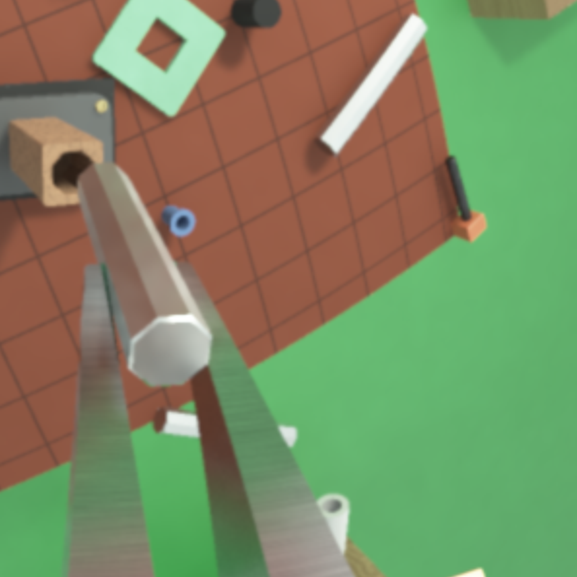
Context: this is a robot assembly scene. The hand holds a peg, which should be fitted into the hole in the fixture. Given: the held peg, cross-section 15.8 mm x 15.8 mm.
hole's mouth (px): (73, 173)
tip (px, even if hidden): (102, 185)
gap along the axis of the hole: 34.7 mm
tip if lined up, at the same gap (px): (103, 195)
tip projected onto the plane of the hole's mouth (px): (72, 164)

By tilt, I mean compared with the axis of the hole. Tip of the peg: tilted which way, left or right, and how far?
10° to the right

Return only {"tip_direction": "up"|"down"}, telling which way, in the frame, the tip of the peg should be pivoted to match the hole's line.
{"tip_direction": "down"}

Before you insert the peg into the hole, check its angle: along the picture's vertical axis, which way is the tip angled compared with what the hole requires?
Up

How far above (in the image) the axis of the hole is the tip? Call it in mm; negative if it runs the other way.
3.3

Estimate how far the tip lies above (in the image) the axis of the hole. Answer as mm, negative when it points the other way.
3.3
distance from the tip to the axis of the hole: 3.3 mm
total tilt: 12°
